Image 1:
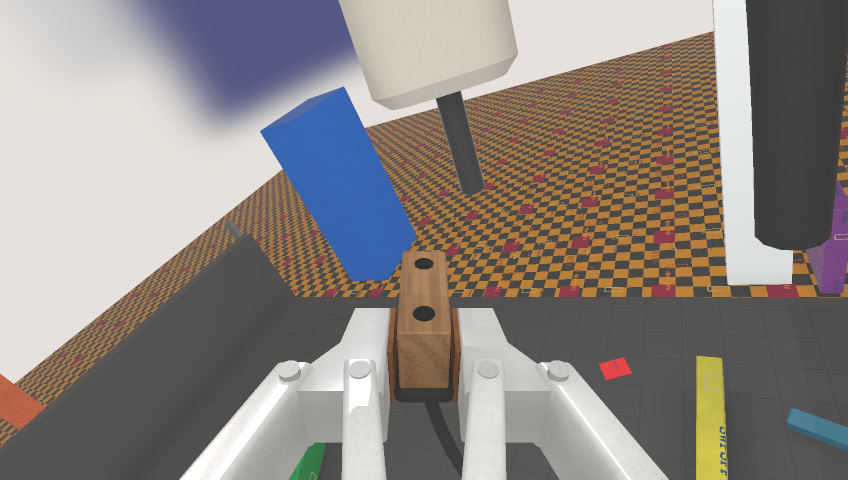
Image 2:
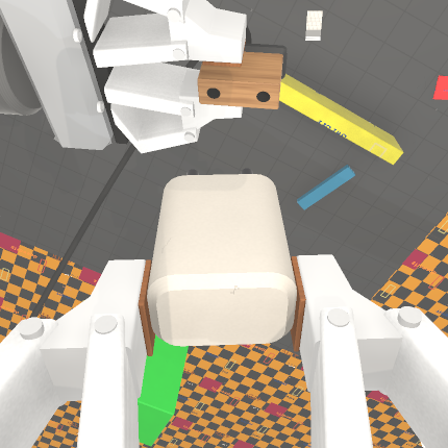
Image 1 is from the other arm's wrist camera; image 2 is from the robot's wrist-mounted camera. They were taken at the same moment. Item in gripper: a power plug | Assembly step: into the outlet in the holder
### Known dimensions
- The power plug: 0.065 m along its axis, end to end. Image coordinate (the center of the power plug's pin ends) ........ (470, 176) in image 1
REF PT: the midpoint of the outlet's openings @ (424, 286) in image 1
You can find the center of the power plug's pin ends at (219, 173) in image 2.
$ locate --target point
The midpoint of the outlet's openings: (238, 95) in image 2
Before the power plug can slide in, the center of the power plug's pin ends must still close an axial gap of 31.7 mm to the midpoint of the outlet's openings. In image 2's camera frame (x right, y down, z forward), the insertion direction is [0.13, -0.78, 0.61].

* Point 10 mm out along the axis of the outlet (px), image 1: (424, 254)
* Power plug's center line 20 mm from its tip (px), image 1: (443, 75)
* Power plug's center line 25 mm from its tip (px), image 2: (220, 216)
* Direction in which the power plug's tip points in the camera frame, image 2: [-0.04, -0.57, 0.82]
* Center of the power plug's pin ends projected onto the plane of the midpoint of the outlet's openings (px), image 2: (231, 113)
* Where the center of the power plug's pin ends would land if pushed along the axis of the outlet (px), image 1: (462, 294)
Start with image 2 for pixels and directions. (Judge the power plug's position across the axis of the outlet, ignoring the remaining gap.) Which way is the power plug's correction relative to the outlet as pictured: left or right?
Right
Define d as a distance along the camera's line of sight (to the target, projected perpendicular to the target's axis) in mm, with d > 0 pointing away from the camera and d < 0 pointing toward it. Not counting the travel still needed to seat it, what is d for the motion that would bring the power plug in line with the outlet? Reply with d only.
-9.7
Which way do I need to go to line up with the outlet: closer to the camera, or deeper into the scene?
Closer to the camera.
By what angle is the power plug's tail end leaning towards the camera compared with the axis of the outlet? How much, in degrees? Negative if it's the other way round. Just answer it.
+18.3
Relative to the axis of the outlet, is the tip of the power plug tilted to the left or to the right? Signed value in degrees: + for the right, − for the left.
-6.5
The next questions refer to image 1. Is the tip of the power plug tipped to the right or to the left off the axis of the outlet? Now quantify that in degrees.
17.4° right
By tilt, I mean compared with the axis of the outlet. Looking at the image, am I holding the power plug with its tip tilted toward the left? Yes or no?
No
